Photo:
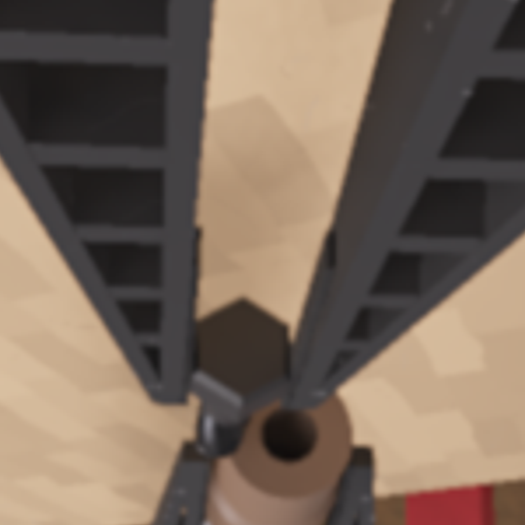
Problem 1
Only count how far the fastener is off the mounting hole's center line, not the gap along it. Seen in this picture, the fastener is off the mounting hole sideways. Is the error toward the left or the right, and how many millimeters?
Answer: Toward the left, 11 mm
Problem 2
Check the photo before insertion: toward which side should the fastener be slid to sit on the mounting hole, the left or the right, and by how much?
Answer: The right, 11 mm
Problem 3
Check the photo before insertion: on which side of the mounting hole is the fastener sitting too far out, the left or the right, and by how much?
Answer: The left, 11 mm
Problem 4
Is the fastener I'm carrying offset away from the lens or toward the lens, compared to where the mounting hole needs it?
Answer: It's offset toward the lens.
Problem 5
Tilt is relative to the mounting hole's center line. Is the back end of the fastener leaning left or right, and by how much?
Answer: Right, 2°
